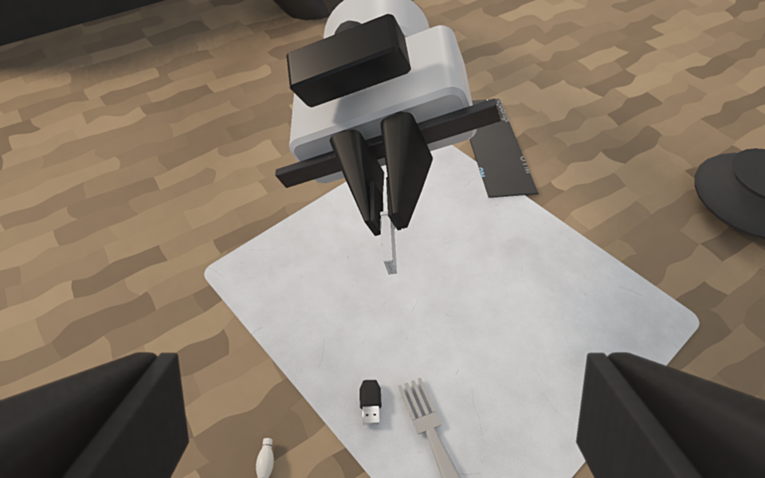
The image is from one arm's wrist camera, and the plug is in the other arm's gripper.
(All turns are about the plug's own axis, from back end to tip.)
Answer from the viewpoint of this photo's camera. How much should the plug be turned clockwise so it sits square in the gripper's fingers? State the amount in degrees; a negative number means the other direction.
-11
